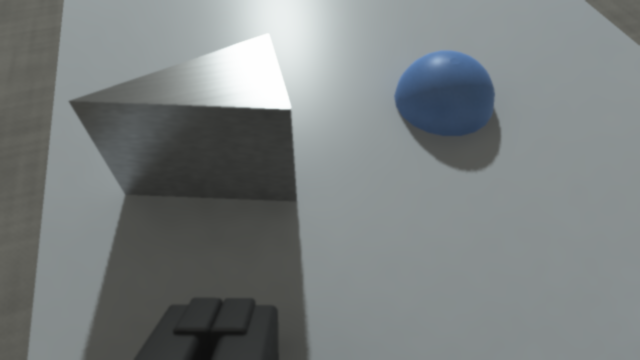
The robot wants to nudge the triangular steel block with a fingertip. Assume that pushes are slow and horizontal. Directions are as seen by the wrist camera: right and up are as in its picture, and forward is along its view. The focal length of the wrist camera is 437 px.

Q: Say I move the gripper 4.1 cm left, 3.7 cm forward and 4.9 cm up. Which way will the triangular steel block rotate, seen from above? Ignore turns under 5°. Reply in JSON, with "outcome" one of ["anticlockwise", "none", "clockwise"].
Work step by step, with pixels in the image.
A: The push goes from [224, 332] to [126, 148].
In the image, it goes mostly up.
The center of mass is at [225, 132]. Projected to the push's height, it's at [229, 148].
The push's line passes left of the center of mass.
Pushing up, left of the center of mass, turns it clockwise.
Answer: {"outcome": "clockwise"}
